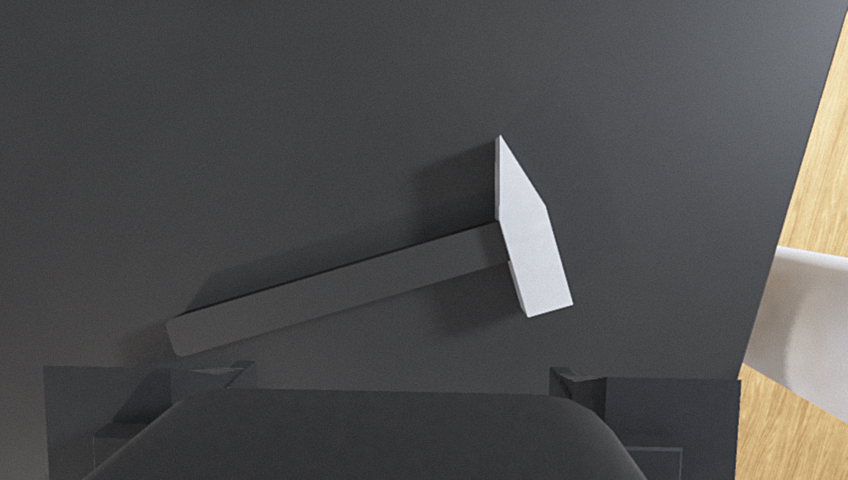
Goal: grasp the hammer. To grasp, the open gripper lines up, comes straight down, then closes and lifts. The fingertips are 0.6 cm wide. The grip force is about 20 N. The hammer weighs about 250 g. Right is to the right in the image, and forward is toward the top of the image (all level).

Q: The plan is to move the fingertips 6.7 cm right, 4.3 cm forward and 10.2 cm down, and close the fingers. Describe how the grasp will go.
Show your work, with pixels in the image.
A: Open fingertips: (471, 210) and (654, 212)
Their height above the table: 1.2 cm
Way in: clear.
The fingers overlap it by 0.9 cm from their tips.
Width at the pads: 2.1 cm
Once gripped, the pads press on it about 10° from head-on.
Weight: about 250 g
Center of mass: (504, 245), 1.8 cm horizontally from the middle of where it's gripped
The pads can hold that.
Answer: It's held firmly, and lifts cleanly.

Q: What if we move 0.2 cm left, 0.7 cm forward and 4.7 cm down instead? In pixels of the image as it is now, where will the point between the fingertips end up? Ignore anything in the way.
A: (404, 315)

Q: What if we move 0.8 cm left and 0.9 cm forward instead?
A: (373, 348)

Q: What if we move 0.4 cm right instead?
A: (415, 378)

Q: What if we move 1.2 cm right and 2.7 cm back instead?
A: (442, 467)

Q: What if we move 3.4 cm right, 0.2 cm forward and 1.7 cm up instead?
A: (530, 396)

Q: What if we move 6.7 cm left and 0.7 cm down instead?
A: (183, 368)

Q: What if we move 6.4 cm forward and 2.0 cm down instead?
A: (405, 157)
